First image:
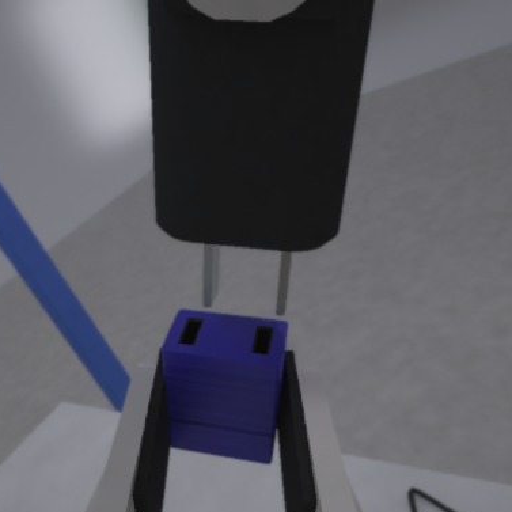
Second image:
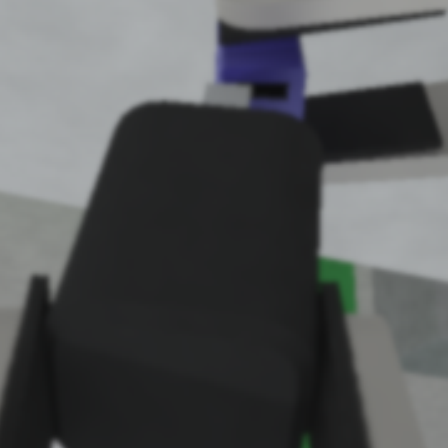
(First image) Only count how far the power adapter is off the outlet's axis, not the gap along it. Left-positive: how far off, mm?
-3.2 mm

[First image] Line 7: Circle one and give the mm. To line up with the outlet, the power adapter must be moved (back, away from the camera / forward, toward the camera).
Forward, toward the camera, 4.8 mm

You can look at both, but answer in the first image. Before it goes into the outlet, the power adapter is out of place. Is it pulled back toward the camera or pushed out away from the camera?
Pushed out

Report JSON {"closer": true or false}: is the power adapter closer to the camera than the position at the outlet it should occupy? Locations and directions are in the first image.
{"closer": false}

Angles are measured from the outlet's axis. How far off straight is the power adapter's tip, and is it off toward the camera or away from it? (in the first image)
7°, toward the camera

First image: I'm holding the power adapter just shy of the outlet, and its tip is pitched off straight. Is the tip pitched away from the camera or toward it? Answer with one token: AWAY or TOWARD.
TOWARD
